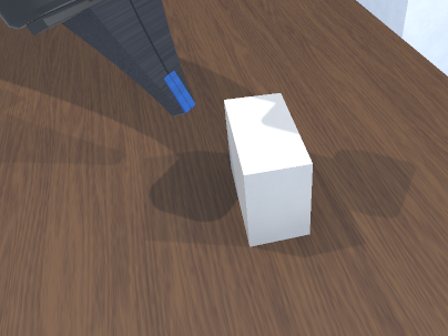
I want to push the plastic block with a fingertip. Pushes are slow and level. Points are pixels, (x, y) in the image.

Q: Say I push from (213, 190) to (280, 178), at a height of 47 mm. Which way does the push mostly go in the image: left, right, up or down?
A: right

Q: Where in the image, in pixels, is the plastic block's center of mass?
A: (266, 165)

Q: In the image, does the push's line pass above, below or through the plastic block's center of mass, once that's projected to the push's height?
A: Below it

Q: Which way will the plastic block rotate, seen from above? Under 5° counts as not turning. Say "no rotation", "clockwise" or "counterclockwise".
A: counterclockwise
